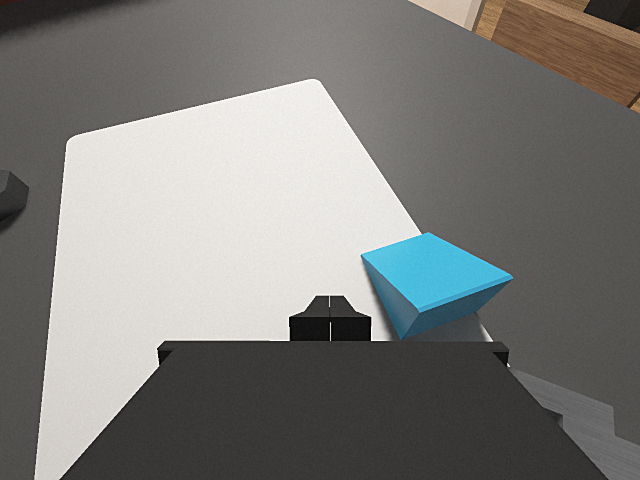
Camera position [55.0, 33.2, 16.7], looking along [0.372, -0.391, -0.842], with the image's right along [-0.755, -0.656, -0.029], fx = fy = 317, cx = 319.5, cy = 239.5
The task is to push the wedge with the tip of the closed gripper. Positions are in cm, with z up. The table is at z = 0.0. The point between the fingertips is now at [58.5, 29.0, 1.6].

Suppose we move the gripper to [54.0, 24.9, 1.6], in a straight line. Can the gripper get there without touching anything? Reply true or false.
false

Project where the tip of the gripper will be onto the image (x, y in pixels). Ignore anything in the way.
[453, 308]

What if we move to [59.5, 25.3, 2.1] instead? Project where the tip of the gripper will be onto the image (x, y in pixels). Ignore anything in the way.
[360, 246]

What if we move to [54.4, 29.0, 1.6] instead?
[400, 369]
